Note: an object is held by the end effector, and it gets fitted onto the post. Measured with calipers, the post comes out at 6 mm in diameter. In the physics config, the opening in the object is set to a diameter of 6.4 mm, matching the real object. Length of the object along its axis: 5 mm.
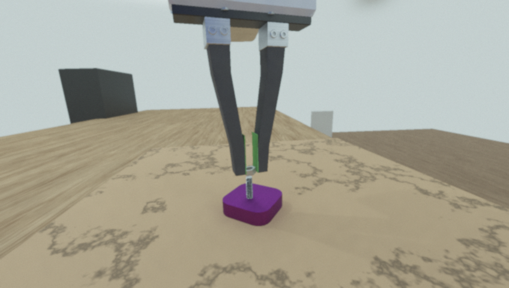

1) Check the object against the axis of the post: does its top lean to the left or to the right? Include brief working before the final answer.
Bottom at (250, 173)
10 mm back along its center line: (248, 163)
If it were straight, that would be at (249, 162)
The difference has a component of 1.9 px to the left
At about 1.14 px/mm, that's 1.9 / 1.14 = 1.7 mm
Its top leans asin(1.7 / 10) = 10° that way, so its bottom points to the right
Answer: left
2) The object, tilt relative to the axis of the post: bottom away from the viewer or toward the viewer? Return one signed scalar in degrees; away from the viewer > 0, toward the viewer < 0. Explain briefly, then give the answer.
If it were straight, the object would be seen about 68° from end-on
It's seen about 65° from end-on
Its top leans 68 - 65 = 3° toward the viewer, so its bottom points away from the viewer
Answer: +3
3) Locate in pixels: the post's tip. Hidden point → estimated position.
(249, 177)
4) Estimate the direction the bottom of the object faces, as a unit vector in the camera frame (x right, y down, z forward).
[0.19, 0.94, 0.28]
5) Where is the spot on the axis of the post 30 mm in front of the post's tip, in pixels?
(247, 145)
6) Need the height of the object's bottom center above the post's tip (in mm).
5.6 mm
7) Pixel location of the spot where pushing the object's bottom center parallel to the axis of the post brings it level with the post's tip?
(250, 179)
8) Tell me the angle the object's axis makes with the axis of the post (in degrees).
10°
